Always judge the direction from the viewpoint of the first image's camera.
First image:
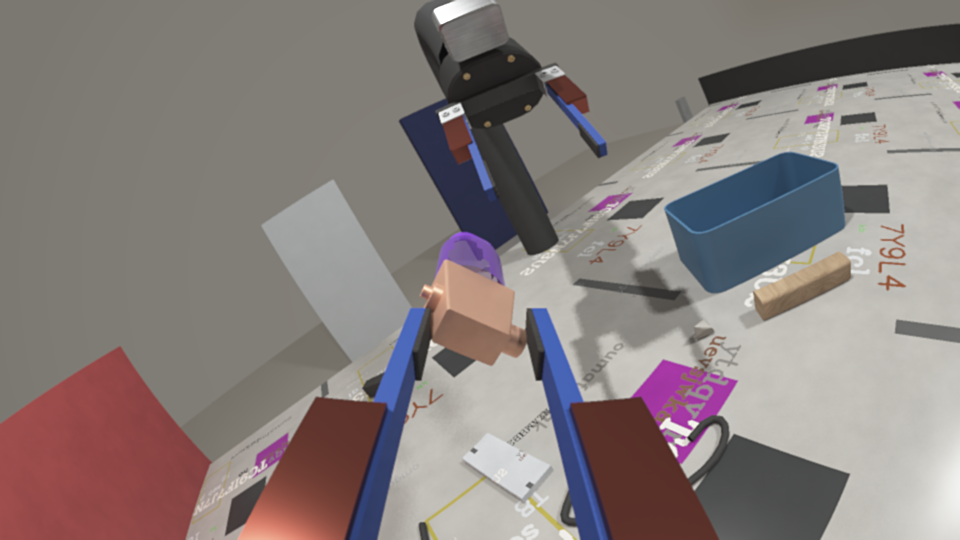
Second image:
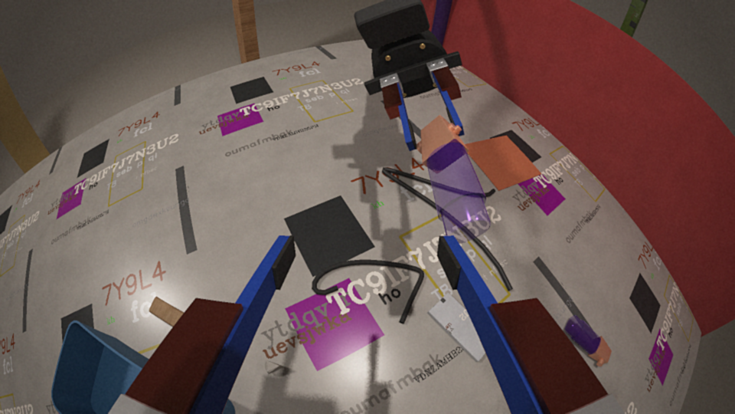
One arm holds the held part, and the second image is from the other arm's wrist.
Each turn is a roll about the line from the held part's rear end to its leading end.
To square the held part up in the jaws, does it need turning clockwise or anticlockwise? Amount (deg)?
anticlockwise, 27°

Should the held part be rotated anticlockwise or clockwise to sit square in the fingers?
anticlockwise
